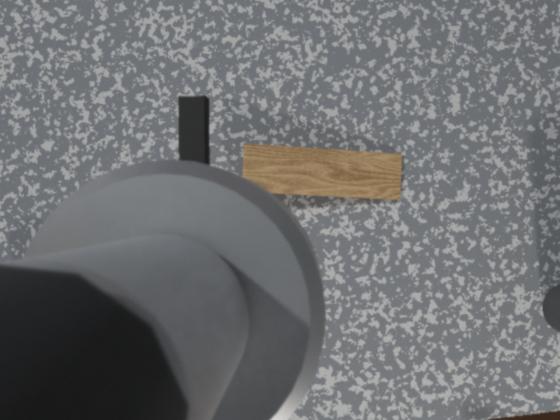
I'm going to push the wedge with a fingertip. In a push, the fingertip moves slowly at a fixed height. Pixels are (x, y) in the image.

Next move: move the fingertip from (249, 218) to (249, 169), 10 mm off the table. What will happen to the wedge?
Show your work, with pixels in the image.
In the image, it goes mostly up.
The center of mass is at (303, 171).
The push's line passes left of the center of mass.
Pushing up, left of the center of mass, turns it clockwise.
Answer: It slides, and turns clockwise by about 20° (seen from above).
